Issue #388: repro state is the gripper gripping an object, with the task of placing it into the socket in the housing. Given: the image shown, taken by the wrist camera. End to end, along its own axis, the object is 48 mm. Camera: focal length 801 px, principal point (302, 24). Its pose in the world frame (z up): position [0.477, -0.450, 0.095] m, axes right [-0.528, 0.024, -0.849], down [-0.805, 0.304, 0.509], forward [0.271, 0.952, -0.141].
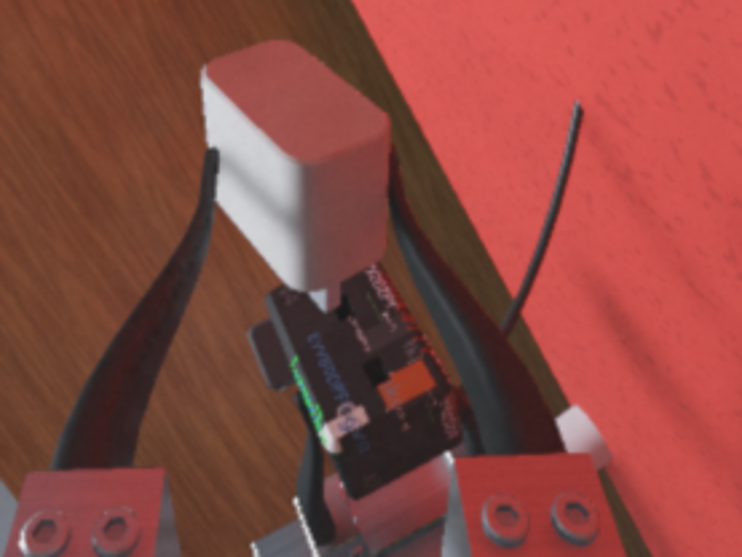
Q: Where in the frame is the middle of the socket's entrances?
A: (359, 338)

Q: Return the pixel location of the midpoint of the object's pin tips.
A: (297, 268)

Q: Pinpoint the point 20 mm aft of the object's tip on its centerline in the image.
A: (294, 201)

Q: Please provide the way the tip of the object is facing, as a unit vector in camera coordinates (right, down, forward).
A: [0.02, 0.87, 0.49]

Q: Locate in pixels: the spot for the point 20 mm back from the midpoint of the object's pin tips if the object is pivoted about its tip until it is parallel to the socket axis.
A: (275, 212)

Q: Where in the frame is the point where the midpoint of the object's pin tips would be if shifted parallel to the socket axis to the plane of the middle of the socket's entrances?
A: (342, 386)

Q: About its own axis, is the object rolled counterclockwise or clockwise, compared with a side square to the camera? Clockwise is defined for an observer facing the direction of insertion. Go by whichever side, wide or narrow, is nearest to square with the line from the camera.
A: Counterclockwise

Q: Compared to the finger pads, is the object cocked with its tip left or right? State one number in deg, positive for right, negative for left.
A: 0

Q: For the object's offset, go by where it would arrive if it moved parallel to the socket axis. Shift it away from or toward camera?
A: Away

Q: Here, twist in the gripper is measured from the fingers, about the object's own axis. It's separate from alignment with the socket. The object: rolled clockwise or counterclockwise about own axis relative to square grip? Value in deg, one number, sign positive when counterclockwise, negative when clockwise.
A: +32

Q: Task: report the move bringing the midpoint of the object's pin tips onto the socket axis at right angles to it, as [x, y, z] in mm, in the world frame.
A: [7.1, 6.8, -10.4]

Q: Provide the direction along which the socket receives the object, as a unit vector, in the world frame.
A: [-0.59, 0.80, 0.12]

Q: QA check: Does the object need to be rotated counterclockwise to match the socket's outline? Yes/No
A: No

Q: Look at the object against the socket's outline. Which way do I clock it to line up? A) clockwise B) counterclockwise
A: A

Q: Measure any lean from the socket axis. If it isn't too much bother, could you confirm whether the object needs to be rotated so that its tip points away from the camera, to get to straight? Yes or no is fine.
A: Yes

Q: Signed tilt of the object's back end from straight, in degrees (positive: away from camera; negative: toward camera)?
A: +4°

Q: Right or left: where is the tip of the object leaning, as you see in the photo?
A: left

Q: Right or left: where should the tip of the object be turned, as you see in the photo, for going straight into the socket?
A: right

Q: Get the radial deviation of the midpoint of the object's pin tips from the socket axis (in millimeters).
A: 14.3
